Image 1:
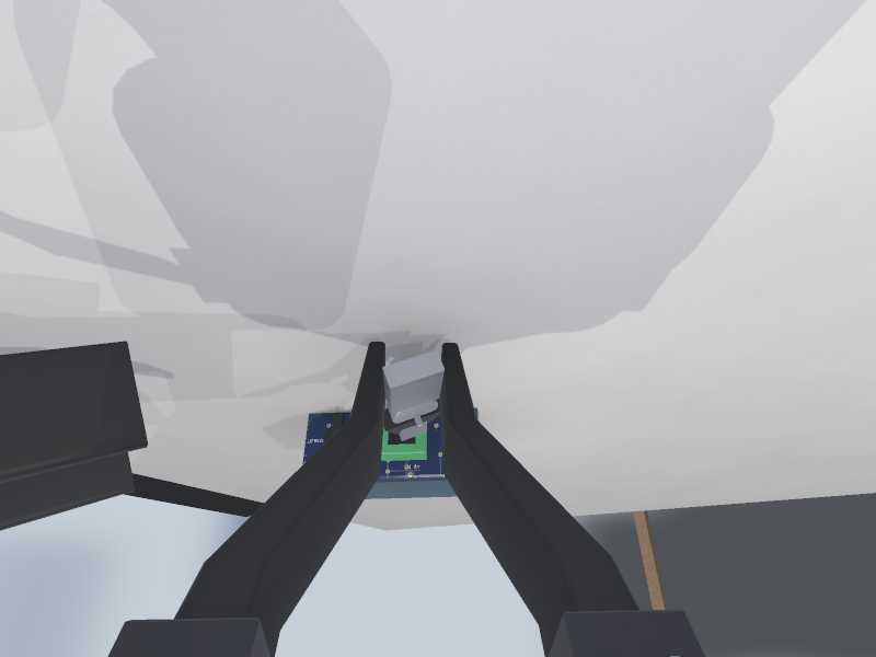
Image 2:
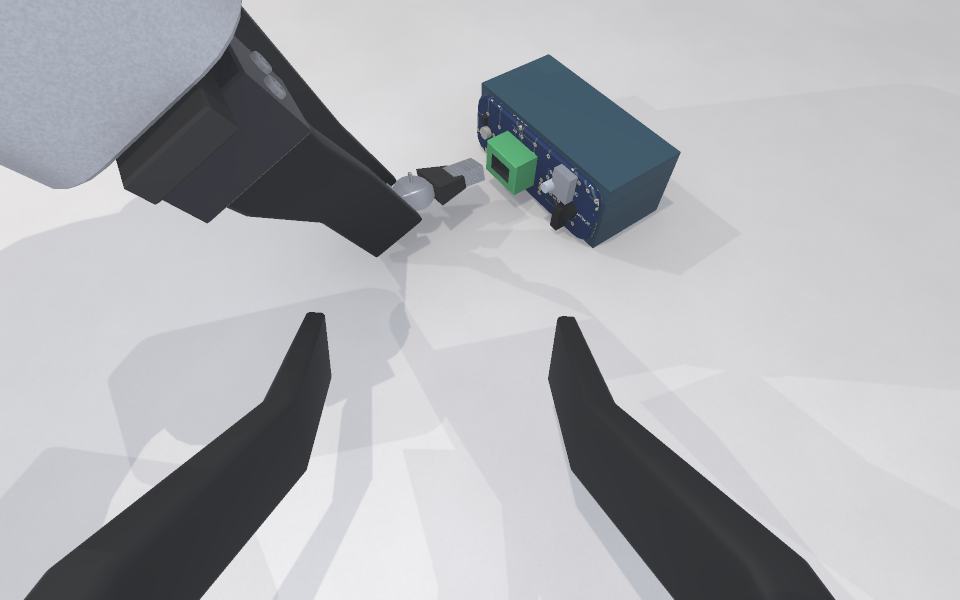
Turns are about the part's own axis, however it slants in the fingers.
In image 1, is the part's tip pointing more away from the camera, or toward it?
away
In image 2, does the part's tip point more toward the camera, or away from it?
away
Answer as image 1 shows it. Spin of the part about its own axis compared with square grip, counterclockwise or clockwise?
counterclockwise
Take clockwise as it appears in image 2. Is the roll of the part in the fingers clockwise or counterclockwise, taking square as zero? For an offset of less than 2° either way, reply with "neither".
counterclockwise
